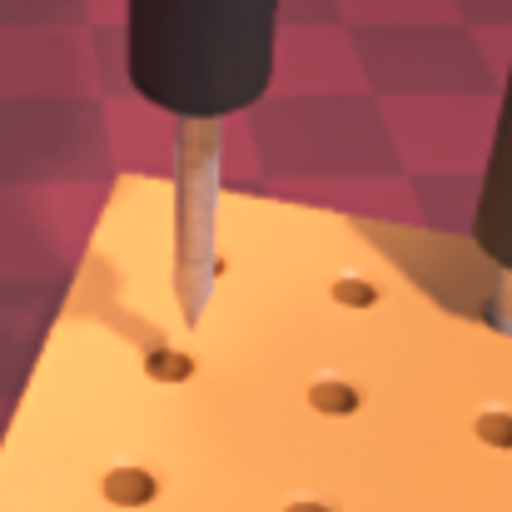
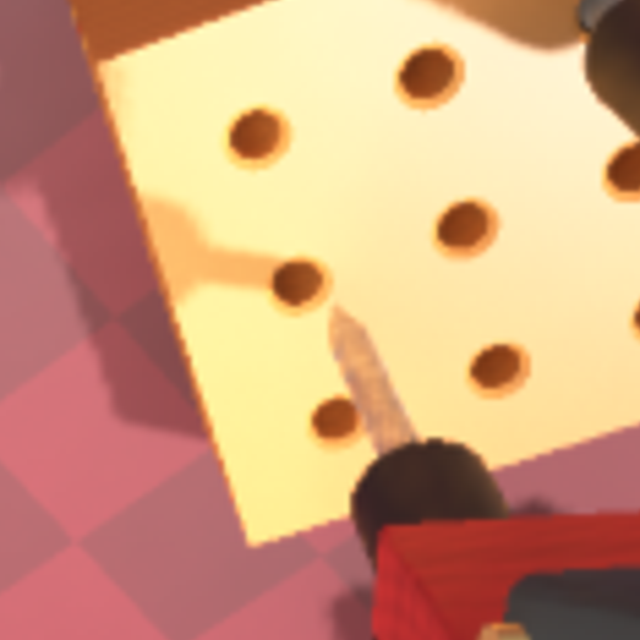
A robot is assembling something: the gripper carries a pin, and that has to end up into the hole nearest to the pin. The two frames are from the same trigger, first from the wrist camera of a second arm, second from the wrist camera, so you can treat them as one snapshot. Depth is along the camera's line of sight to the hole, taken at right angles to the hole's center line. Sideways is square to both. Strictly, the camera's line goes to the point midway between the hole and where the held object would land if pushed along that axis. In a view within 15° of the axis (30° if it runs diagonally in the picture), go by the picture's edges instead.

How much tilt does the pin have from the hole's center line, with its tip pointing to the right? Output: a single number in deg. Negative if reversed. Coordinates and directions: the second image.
3

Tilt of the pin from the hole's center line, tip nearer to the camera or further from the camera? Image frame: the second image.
nearer

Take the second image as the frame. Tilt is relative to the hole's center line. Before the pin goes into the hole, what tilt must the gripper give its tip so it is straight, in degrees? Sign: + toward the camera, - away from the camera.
-5°
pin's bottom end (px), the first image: (191, 329)
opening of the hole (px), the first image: (169, 360)
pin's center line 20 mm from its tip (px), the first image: (196, 174)
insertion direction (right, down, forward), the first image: [-0.10, 0.77, 0.63]
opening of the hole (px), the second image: (299, 286)
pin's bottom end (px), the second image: (333, 307)
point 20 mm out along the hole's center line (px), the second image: (348, 377)
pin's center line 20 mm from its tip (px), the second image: (386, 421)
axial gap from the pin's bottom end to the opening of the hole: 0.0052 m
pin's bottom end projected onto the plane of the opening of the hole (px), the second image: (321, 284)
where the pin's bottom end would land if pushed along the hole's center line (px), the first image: (188, 368)

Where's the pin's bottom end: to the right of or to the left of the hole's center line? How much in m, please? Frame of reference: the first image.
right, 0.0020 m
